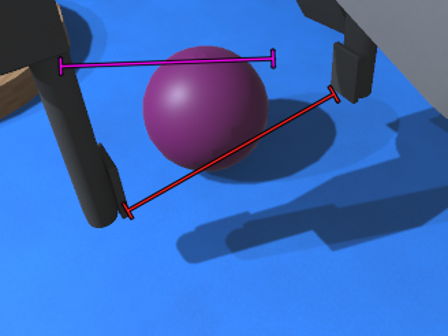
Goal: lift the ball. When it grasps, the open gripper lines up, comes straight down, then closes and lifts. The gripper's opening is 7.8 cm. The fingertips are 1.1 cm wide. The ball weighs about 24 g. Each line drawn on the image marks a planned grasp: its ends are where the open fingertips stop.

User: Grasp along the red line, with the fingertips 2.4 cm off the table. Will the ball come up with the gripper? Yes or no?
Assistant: No
